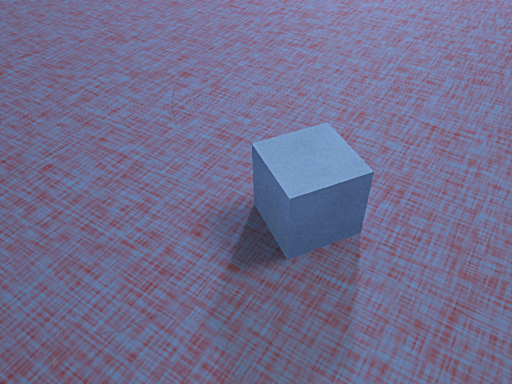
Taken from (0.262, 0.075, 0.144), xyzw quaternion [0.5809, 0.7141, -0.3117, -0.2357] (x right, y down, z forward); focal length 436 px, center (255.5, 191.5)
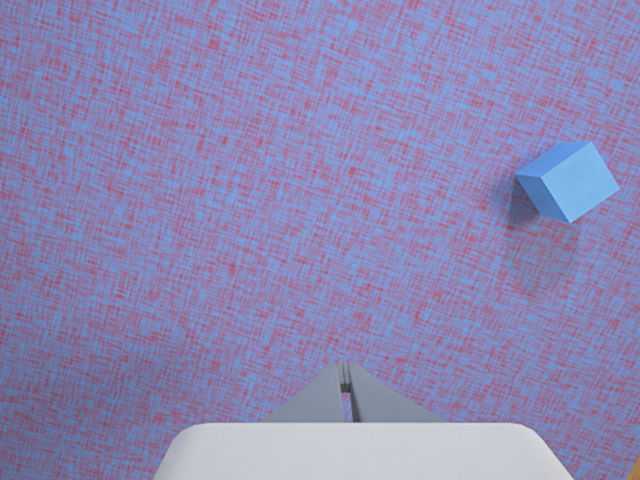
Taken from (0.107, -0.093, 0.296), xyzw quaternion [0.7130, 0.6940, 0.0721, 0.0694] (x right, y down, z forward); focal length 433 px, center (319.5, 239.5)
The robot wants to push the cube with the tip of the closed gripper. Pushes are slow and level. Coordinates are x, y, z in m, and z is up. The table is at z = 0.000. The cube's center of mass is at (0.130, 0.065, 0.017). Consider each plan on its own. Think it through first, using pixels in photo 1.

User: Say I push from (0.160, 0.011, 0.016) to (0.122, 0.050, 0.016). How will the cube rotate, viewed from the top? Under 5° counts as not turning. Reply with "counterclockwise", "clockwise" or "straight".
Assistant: Center of mass: (307, 189)
Path: (159, 226) to (274, 176)
Looking along the push, its line passes 0.016 m left of the center of mass.
Pushing on the left turns it clockwise.
Answer: clockwise

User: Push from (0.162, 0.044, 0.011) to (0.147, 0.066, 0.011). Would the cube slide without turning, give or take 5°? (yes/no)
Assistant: Center of mass: (307, 189)
Path: (241, 251) to (304, 230)
Looking along the push, its line passes 0.015 m right of the center of mass.
Pushing on the right turns it counterclockwise.
Answer: no
